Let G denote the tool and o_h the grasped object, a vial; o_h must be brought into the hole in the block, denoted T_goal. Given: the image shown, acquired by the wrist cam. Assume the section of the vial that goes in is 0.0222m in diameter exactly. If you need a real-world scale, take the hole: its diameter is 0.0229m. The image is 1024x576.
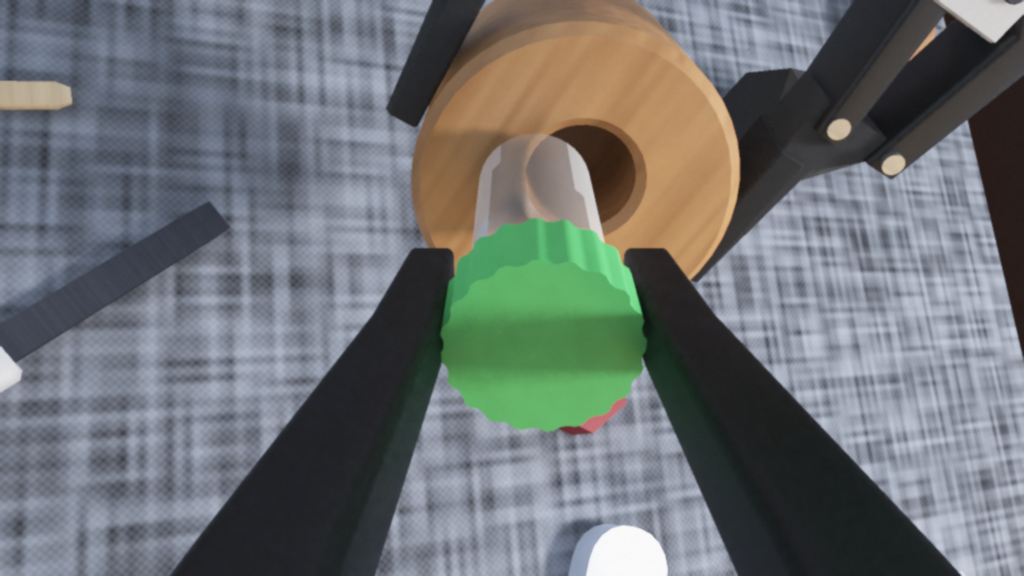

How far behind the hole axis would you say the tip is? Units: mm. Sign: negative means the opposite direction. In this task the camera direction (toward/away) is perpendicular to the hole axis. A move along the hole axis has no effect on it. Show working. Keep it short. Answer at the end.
Tip at (534, 185), hole at (581, 182)
Gap along the axis ≈ 2.9 mm
Pushed straight in, it lands at (534, 180)
Its miss has a component of 8.4 px toward the viewer
Scale that way ≈ 4.56 px/mm
Offset = 8.4 / 4.56 = 1.8 mm
Answer: -1.8
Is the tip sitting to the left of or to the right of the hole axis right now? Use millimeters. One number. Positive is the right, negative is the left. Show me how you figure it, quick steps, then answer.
Tip at (534, 185), hole at (581, 182)
Gap along the axis ≈ 2.9 mm
Pushed straight in, it lands at (534, 180)
Its miss has a component of 46.3 px to the left
Scale that way ≈ 4.9 px/mm
Offset = 46.3 / 4.9 = 9.4 mm
Answer: -9.4
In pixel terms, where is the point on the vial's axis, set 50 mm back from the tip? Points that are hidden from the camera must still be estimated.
(541, 319)
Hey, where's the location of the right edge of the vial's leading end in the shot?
(583, 178)
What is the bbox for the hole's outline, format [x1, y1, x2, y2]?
[525, 128, 637, 232]
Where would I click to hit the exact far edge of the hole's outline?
(586, 231)
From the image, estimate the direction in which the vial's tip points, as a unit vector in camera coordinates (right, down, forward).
[0.00, -0.50, 0.87]
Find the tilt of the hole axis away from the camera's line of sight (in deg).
23°
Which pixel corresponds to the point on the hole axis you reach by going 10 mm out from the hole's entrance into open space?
(584, 201)
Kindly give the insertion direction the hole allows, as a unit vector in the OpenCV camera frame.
[0.00, -0.50, 0.87]
